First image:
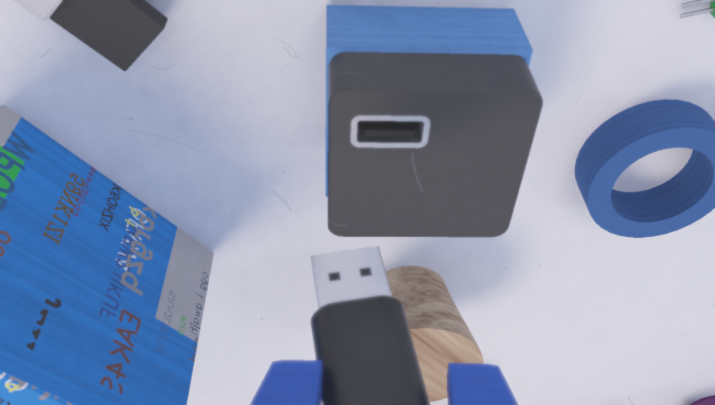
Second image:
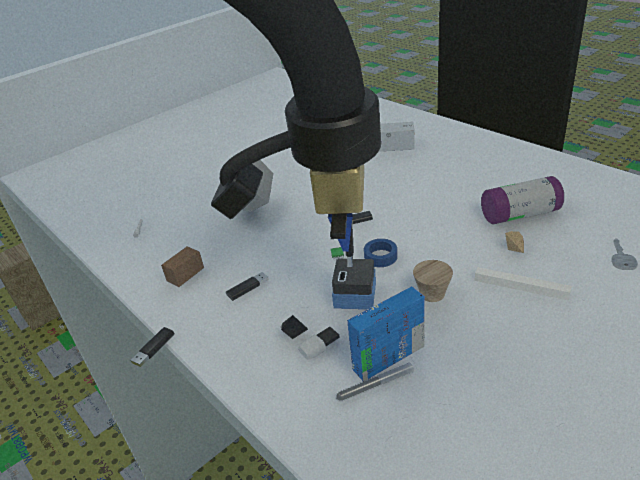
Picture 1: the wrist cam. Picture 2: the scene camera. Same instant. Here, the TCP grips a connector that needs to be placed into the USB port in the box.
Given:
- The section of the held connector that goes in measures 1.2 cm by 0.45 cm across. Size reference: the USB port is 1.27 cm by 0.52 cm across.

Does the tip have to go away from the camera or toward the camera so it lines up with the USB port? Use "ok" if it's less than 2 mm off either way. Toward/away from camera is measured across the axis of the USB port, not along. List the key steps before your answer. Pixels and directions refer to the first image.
The first image: tip at (345, 258), USB port at (390, 131)
The second image: tip at (350, 264), USB port at (342, 276)
Let g be the gap along the axis, d the offset away from the first image's camera, and s the offset to the right in the first image
s ≈ -9.8 mm
In the first image it looks 21.0 mm out along the axis: 0.6 g + 0.8 d + 0.05 s = 21.0
In the second image it looks 10.8 mm out along the axis: 0.77 g - 0.06 d + 0.64 s = 10.8
Solving: g = 22.9 mm, d = 9.7 mm
Answer: Toward

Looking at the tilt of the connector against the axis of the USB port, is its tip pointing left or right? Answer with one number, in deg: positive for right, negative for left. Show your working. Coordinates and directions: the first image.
Tip at (345, 258)
20 mm back along its center line: (365, 353)
If it were straight, that would be at (347, 354)
The difference has a component of 17.8 px right
At about 6.51 px/mm, that's 17.8 / 6.51 = 2.7 mm
Its rear end leans asin(2.7 / 20) = 8° that way, so its tip points left
Answer: -8

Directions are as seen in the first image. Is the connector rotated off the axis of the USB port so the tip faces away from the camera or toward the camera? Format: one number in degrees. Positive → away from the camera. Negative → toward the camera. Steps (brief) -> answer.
Tip at (345, 258)
20 mm back along its center line: (365, 353)
If it were straight, that would be at (347, 354)
The difference has a component of 1.2 px away from the camera
At about 3.76 px/mm, that's 1.2 / 3.76 = 0.3 mm
Its rear end leans asin(0.3 / 20) = 1° that way, so its tip points toward the camera
Answer: -1

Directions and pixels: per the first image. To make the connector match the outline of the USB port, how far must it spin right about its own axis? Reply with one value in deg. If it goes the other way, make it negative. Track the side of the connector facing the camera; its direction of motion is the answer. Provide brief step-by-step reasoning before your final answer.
Across its tip, its midline runs from (311, 263) to (378, 253)
Matched to the USB port, that would run from (311, 261) to (378, 254)
So it's rolled about 4° left
Answer: +4
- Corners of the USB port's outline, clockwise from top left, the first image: (357, 120), (424, 121), (421, 143), (356, 142)
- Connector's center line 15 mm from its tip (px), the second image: (349, 250)
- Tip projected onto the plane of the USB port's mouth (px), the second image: (352, 282)
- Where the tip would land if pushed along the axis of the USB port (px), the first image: (343, 174)
